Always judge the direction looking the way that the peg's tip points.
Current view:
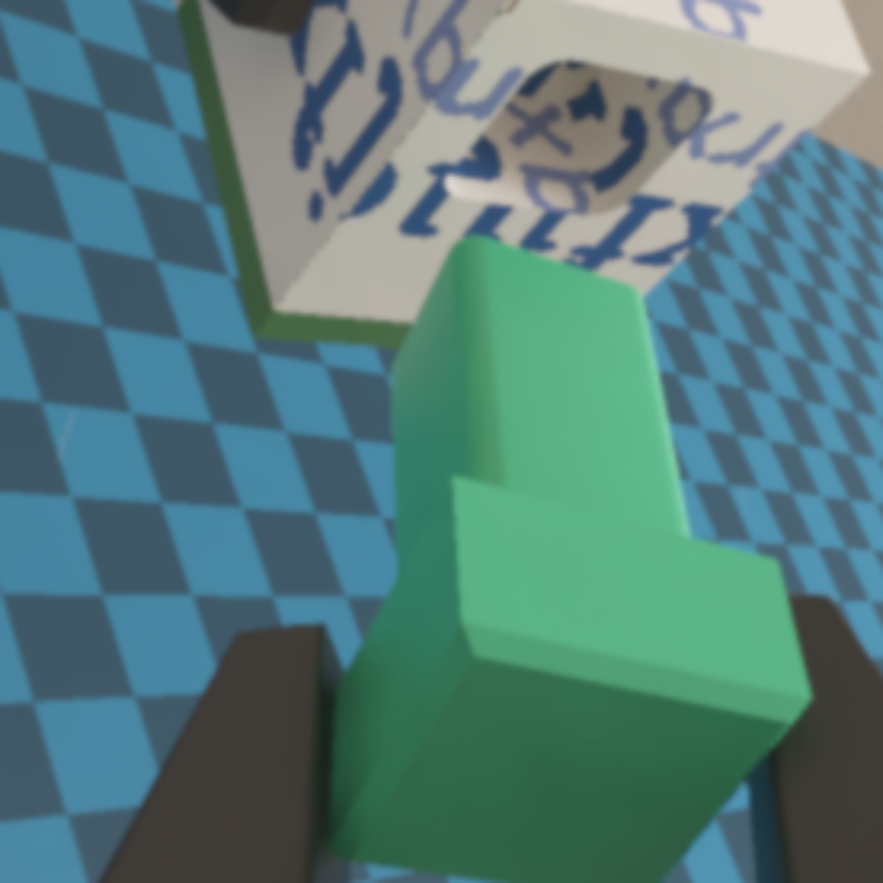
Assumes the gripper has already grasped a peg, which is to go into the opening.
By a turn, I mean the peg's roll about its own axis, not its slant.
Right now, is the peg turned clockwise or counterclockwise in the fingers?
clockwise
